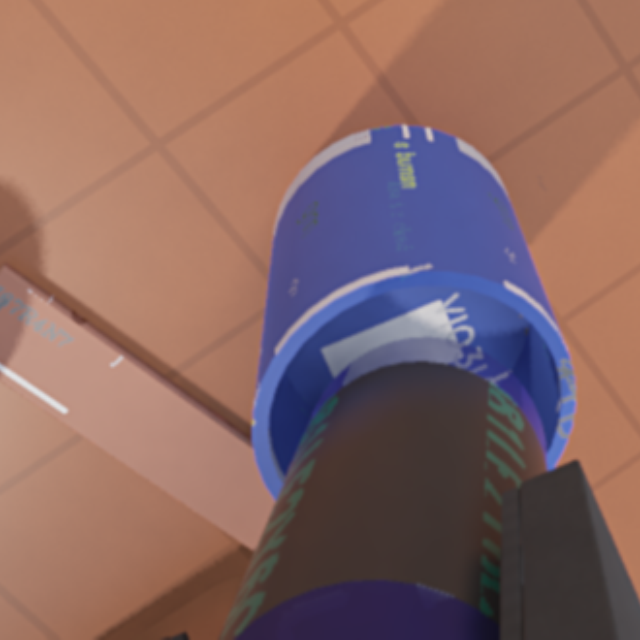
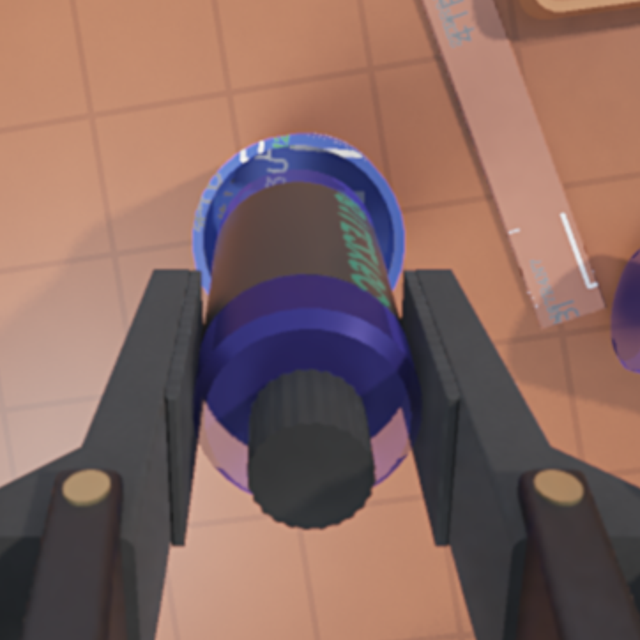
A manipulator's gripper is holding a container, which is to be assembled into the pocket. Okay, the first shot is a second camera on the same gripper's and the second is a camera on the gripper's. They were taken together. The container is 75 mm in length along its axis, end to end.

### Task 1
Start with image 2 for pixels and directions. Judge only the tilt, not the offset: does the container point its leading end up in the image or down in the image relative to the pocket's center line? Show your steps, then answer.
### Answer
Leading end at (295, 239)
50 mm back along its center line: (304, 369)
If it were straight, that would be at (278, 283)
The difference has a component of 88.7 px down in the image
At about 6.45 px/mm, that's 88.7 / 6.45 = 13.8 mm
Its back end leans asin(13.8 / 50) = 16° that way, so its leading end points up in the image
=> Up
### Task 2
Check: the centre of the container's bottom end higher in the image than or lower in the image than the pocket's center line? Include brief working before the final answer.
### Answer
Leading end at (295, 239), pocket at (297, 241)
Gap along the axis ≈ 5.3 mm
Pushed straight in, it lands at (297, 236)
Its miss has a component of 4.9 px up in the image
Scale that way ≈ 4.56 px/mm
Offset = 4.9 / 4.56 = 1.1 mm
=> Higher
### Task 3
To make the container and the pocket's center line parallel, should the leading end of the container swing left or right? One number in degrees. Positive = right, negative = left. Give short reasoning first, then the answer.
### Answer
Leading end at (295, 239)
50 mm back along its center line: (304, 369)
If it were straight, that would be at (278, 283)
The difference has a component of 25.3 px right
At about 6.48 px/mm, that's 25.3 / 6.48 = 3.9 mm
Its back end leans asin(3.9 / 50) = 4° that way, so its leading end points left
=> 4
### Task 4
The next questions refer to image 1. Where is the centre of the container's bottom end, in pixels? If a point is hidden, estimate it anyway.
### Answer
(426, 450)
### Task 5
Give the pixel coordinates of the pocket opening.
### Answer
(419, 417)
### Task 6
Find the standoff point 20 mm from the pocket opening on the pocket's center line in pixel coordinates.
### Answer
(434, 533)
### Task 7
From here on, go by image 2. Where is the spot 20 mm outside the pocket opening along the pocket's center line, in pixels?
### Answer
(292, 255)
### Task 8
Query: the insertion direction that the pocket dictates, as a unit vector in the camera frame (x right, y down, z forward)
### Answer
[0.08, -0.03, 1.00]
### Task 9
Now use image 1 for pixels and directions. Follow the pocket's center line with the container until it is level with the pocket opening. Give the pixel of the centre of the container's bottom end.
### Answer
(423, 422)
